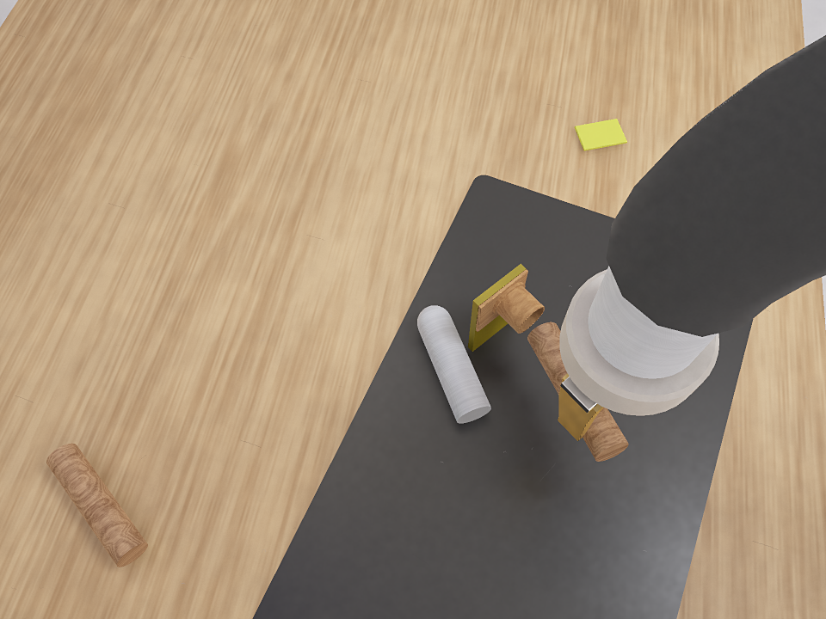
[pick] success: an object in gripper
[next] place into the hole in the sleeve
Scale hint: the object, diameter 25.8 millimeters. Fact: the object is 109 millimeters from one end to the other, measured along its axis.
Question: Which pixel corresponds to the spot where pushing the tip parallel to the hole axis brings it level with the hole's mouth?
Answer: (530, 321)

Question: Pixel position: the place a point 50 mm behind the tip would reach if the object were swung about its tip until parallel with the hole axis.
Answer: (588, 377)

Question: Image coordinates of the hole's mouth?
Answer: (531, 320)

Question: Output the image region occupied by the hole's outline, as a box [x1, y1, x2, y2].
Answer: [518, 307, 543, 332]

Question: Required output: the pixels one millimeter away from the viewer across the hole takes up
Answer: 0.3

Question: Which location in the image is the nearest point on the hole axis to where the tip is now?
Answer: (542, 331)

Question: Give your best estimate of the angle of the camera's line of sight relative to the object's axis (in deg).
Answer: 63°

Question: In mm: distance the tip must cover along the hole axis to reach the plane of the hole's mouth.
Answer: 13 mm

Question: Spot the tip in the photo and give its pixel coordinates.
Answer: (542, 332)

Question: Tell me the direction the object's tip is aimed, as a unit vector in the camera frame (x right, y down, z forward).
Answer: [-0.35, -0.76, 0.56]

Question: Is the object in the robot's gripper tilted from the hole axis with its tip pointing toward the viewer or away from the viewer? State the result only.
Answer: away

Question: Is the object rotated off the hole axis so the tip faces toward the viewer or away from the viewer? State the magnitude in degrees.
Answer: away, 16°

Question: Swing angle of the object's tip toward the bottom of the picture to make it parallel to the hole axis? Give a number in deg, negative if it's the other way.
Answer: +13

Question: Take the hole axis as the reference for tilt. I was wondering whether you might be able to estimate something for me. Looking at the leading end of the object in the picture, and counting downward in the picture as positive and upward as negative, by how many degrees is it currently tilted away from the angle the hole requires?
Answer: -13°

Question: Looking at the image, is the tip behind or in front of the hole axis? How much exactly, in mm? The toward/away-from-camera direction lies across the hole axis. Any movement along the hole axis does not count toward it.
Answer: Unclear from this view: probably between 5 mm in front and 9 mm behind. I'd look again from closer, or from another side.
